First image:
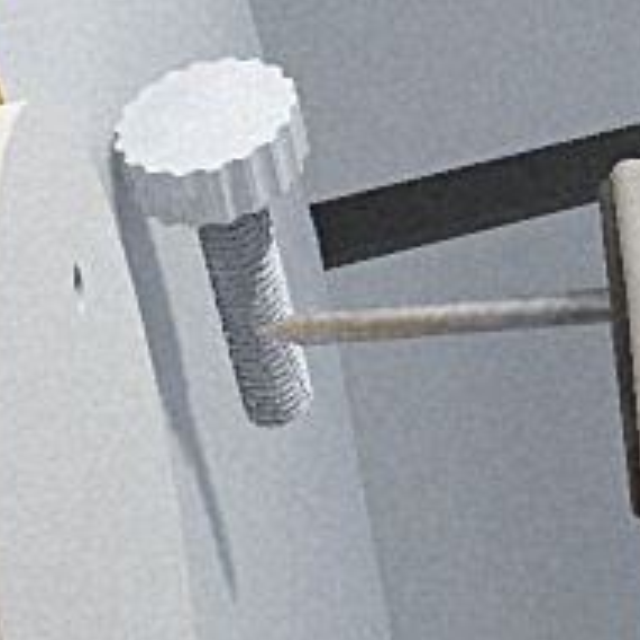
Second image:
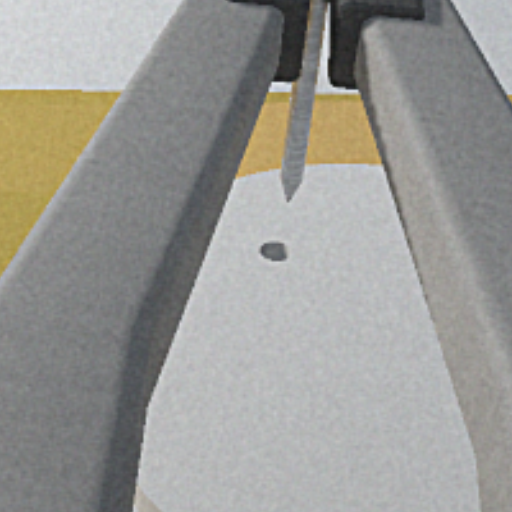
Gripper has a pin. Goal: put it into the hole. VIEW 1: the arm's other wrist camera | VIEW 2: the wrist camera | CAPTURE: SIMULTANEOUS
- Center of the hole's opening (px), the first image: (79, 289)
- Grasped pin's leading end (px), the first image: (254, 332)
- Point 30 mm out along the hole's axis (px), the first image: (355, 220)
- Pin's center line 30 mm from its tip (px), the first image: (550, 309)
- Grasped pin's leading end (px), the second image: (288, 201)
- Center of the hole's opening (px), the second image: (275, 251)
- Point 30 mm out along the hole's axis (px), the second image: (287, 90)
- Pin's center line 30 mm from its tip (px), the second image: (309, 42)
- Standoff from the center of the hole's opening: 18.0 mm
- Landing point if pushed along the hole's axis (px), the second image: (280, 299)
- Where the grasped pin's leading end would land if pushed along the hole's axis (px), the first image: (76, 378)
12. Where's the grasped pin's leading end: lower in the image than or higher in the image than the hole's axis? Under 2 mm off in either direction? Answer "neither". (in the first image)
Lower
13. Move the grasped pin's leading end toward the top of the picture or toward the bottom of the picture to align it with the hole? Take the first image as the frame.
Up
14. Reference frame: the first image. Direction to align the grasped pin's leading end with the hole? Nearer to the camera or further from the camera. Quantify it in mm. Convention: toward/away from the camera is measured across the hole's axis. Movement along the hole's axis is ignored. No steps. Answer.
Further, 8.1 mm
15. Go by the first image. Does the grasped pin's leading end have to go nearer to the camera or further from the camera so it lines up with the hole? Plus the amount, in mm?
Further, 8.1 mm
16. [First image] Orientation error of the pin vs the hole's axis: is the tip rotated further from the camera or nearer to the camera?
Further
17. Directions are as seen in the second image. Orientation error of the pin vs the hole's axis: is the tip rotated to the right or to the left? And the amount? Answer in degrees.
Left, 2°
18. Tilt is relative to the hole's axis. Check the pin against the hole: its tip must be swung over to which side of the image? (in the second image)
Right
